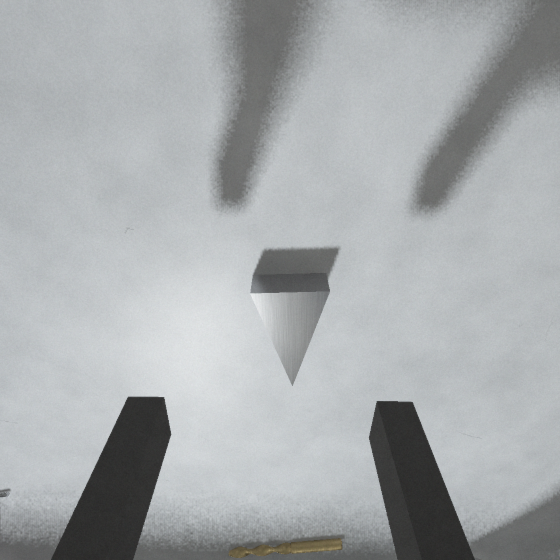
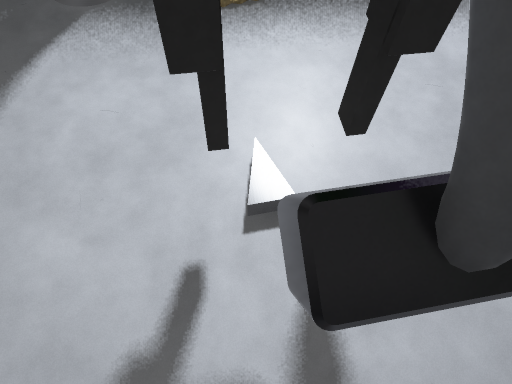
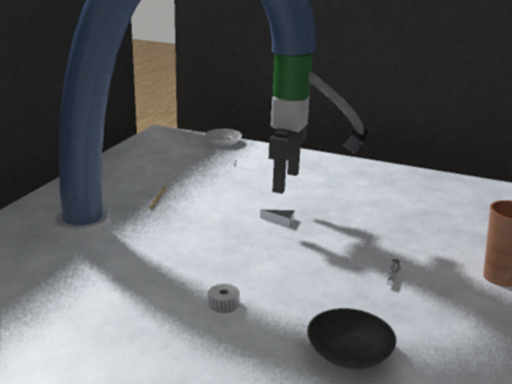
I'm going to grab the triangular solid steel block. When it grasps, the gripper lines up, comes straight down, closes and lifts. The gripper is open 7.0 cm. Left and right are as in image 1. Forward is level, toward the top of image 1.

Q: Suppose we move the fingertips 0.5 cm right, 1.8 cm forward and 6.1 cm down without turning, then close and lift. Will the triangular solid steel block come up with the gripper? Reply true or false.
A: true

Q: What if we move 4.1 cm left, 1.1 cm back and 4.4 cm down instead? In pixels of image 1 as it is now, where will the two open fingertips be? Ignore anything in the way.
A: (109, 351) and (260, 354)

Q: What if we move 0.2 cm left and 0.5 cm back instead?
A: (166, 423) and (365, 427)
